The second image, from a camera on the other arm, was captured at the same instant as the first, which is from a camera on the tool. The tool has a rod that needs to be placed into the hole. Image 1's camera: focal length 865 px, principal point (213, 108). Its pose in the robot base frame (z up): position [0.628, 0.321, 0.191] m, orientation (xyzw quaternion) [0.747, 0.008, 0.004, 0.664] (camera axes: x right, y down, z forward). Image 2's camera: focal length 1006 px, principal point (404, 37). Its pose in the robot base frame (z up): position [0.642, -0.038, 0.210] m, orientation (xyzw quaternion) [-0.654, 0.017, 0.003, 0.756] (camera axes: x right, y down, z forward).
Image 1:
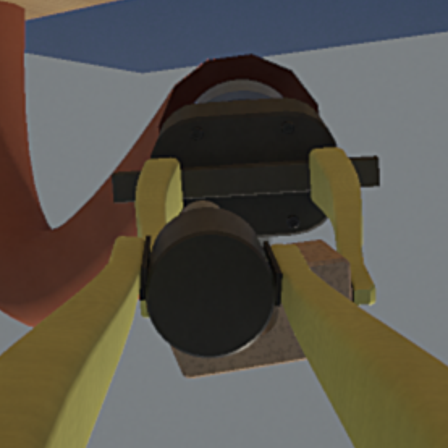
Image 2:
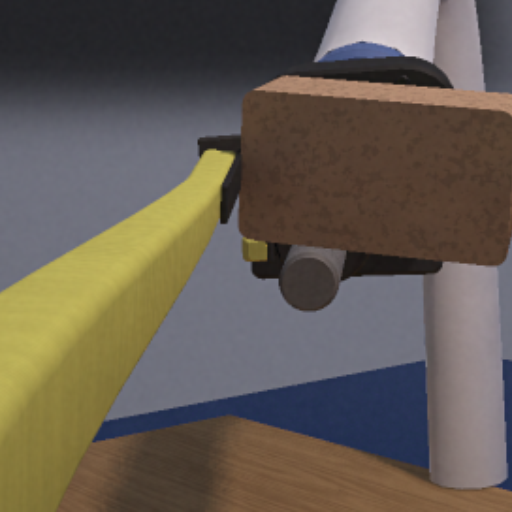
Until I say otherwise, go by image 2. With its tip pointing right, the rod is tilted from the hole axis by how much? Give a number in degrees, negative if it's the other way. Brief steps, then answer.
Tip at (308, 283)
20 mm back along its center line: (318, 251)
If it were straight, that would be at (337, 247)
The difference has a component of 18.3 px left
At about 5.15 px/mm, that's 18.3 / 5.15 = 3.6 mm
Its rear end leans asin(3.6 / 20) = 10° that way, so its tip points right
=> 10
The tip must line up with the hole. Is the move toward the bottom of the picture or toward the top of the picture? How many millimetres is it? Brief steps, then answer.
Tip at (308, 283), hole at (375, 161)
Gap along the axis ≈ 3.1 mm
Pushed straight in, it lands at (303, 289)
Its miss has a component of 131.8 px toward the bottom of the picture
Scale that way ≈ 5.95 px/mm
Offset = 131.8 / 5.95 = 22.2 mm
=> up, 22.2 mm
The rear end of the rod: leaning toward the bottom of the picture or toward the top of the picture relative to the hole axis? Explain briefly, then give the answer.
Tip at (308, 283)
20 mm back along its center line: (318, 251)
If it were straight, that would be at (337, 247)
The difference has a component of 5.1 px toward the bottom of the picture
At about 5.15 px/mm, that's 5.1 / 5.15 = 1.0 mm
Its rear end leans asin(1.0 / 20) = 3° that way, so its tip points toward the top of the picture
=> down
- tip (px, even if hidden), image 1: (202, 224)
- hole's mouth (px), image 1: (255, 313)
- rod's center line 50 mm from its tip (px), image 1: (210, 294)
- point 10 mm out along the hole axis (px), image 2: (387, 148)
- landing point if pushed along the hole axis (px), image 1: (199, 220)
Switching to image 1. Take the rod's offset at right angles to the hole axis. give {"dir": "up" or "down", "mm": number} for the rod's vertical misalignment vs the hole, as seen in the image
{"dir": "up", "mm": 22.0}
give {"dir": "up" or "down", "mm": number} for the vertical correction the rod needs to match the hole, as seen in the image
{"dir": "down", "mm": 22.0}
